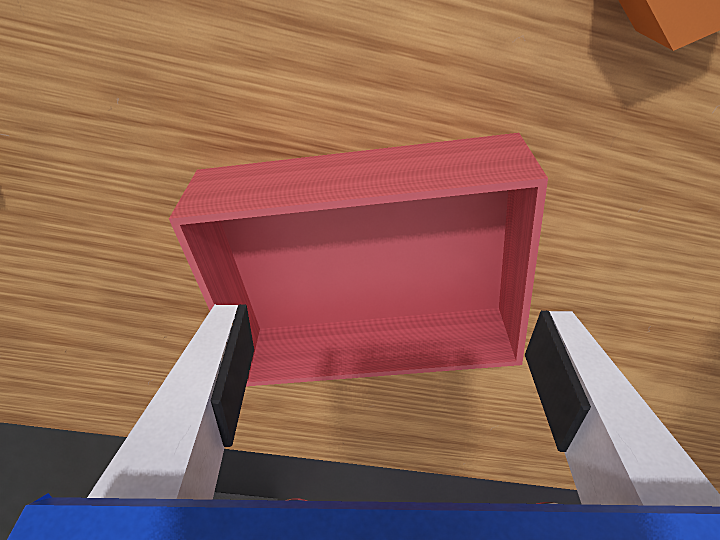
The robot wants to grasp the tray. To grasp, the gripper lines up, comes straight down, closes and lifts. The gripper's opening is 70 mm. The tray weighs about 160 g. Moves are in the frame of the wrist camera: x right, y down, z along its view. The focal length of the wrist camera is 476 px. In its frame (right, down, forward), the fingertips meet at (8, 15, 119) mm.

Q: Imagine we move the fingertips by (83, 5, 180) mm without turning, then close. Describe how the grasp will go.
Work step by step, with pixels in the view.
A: Open fingertips: (449, 301) and (560, 303)
Their height above the table: 23 mm
Way in: clear.
The fingers overlap it by 27 mm from their tips.
Width at the pads: 5 mm
Once gripped, the pads press on it head-on.
Weight: about 160 g
Center of mass: (367, 263), 95 mm horizontally from the middle of where it's gripped
The pads can hold that.
Answer: It's held firmly, and lifts cleanly.
